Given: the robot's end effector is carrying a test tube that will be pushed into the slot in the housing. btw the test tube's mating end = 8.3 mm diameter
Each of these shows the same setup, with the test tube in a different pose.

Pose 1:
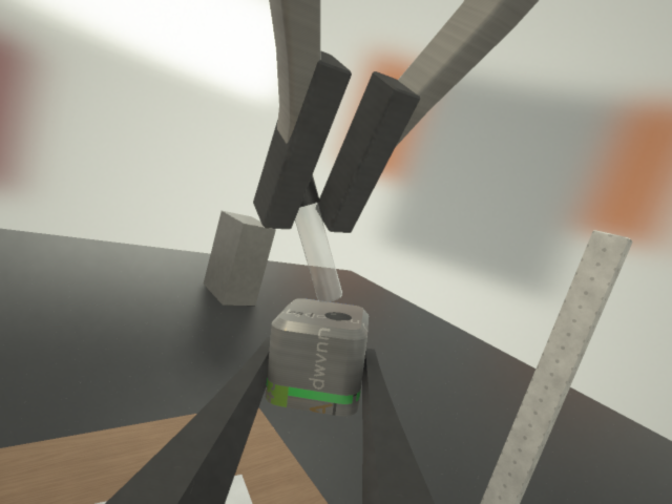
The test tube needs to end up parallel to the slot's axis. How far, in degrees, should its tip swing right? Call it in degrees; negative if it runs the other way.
-21
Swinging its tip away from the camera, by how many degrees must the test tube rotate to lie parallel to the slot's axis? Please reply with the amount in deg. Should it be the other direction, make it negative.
-5
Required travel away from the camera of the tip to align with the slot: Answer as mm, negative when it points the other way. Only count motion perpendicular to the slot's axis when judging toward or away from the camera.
2
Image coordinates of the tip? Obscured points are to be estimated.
(330, 298)
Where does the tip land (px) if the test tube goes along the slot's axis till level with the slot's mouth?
(328, 317)

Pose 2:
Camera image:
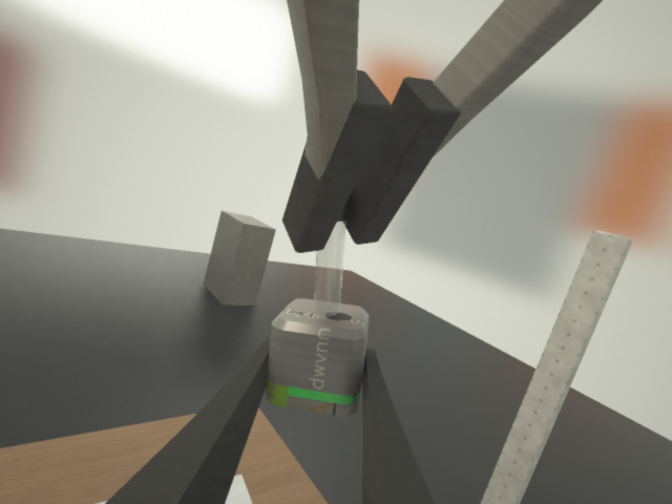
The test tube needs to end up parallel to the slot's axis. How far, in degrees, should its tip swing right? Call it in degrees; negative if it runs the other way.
-2
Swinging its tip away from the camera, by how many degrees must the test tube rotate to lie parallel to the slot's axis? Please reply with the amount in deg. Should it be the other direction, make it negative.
-14
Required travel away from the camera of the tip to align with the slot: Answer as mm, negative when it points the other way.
4
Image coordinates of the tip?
(326, 310)
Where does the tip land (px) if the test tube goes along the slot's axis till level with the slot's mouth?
(326, 319)

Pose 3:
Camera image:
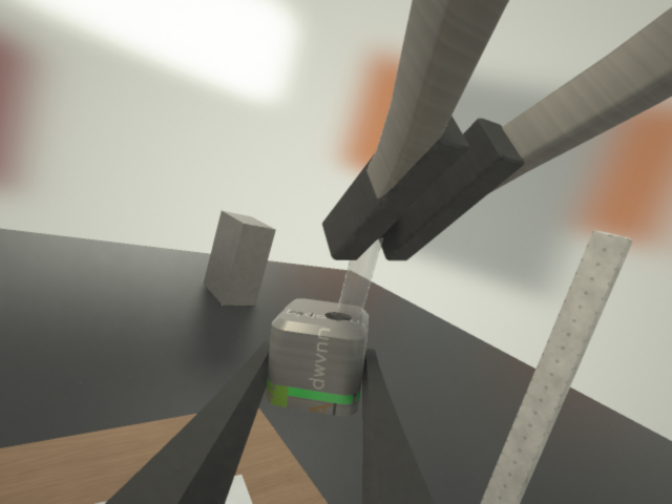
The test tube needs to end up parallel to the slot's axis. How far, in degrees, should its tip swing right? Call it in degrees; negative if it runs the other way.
6
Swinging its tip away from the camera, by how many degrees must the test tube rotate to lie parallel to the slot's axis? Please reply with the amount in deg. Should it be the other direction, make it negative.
-21
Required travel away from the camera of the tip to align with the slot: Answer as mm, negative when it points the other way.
-2
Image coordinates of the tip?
(349, 311)
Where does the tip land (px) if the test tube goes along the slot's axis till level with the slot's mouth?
(349, 315)

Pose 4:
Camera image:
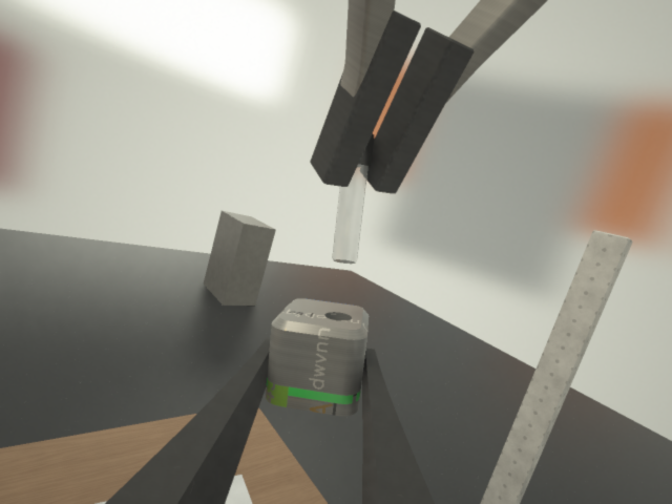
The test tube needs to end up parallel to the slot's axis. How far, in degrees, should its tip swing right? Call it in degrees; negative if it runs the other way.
0
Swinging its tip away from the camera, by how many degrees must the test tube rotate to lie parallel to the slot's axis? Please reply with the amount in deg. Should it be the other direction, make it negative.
0
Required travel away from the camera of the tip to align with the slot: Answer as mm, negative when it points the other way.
0
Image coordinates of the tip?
(344, 261)
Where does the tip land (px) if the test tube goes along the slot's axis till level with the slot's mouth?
(338, 316)

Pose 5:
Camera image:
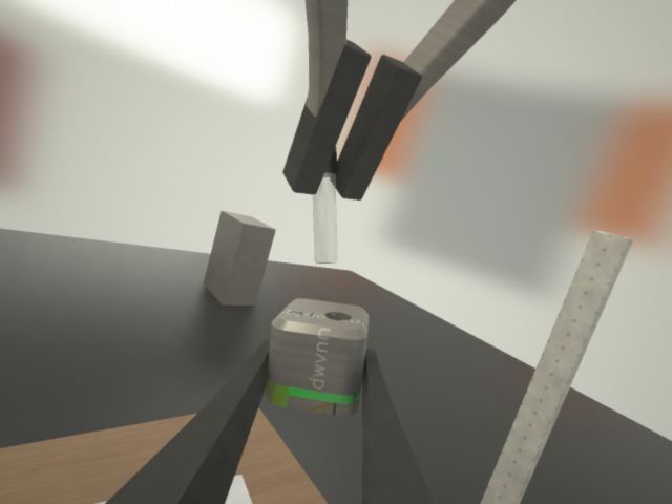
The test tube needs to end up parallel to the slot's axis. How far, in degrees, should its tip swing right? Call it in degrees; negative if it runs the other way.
-8
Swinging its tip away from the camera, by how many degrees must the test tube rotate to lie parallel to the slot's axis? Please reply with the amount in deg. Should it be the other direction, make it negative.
6
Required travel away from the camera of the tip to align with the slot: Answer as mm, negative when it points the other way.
-10
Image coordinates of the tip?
(326, 262)
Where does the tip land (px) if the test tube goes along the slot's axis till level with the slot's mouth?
(321, 306)
